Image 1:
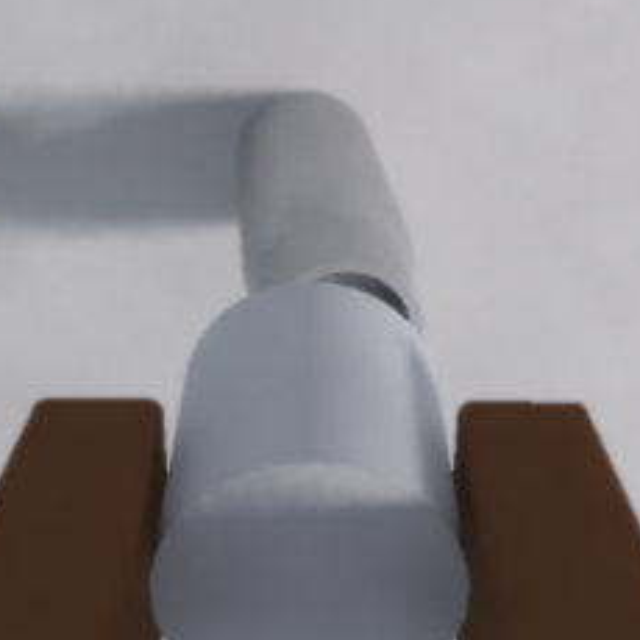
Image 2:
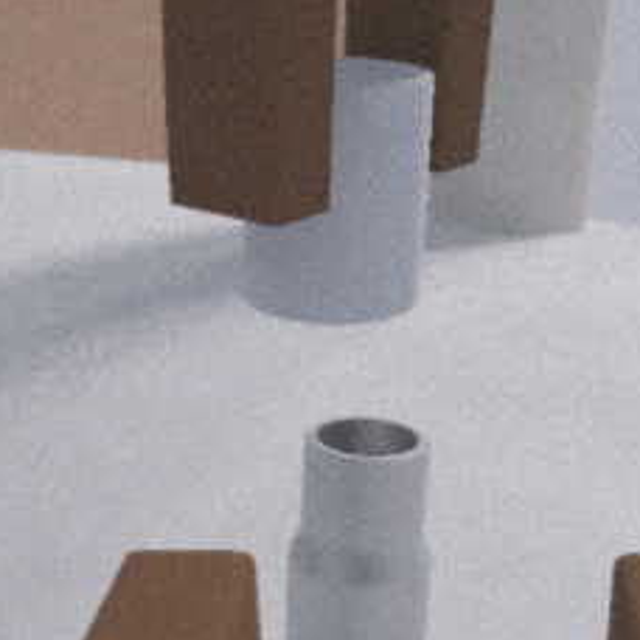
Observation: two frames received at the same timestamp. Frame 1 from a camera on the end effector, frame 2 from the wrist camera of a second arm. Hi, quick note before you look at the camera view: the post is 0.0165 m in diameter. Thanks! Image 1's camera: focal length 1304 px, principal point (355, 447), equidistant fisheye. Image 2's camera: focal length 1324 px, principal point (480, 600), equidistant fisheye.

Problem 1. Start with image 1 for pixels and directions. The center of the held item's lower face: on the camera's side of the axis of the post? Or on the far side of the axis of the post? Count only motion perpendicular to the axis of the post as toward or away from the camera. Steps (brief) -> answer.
Image 1: leading end at (310, 395), post at (344, 333)
Image 2: leading end at (331, 294), post at (367, 436)
Let g be the gap along the axis, d the offset away from image 1's camera, and s the offset to the right in image 1
s ≈ -4.2 mm
In image 1 it looks 4.5 mm out along the axis: 0.44 g + 0.9 d + 0.03 s = 4.5
In image 2 it looks 17.2 mm out along the axis: 0.93 g - 0.14 d + 0.33 s = 17.2
Solving: g = 19.3 mm, d = -4.3 mm
Final answer: Camera's side
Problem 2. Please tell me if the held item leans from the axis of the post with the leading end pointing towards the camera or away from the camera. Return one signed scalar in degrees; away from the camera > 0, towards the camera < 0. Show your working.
If it were straight, the held item would be seen about 29° from end-on
It's seen about 30° from end-on
Its tail end leans 30 - 29 = 1° away from the camera, so its leading end points towards the camera
Final answer: -1
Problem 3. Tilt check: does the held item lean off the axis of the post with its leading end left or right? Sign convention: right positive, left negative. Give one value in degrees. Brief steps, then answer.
Leading end at (310, 395)
20 mm back along its center line: (309, 531)
If it were straight, that would be at (331, 525)
The difference has a component of 22.7 px left
At about 13.67 px/mm, that's 22.7 / 13.67 = 1.7 mm
Its tail end leans asin(1.7 / 20) = 5° that way, so its leading end points right
Final answer: 5
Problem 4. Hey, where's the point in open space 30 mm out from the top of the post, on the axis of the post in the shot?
(381, 495)
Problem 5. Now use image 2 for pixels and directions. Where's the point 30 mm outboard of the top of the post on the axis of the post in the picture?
(384, 208)
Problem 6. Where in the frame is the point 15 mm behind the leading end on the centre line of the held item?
(335, 176)
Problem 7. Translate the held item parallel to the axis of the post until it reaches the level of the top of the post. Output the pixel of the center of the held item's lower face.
(323, 440)
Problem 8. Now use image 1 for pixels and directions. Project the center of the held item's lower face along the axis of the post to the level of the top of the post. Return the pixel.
(295, 303)
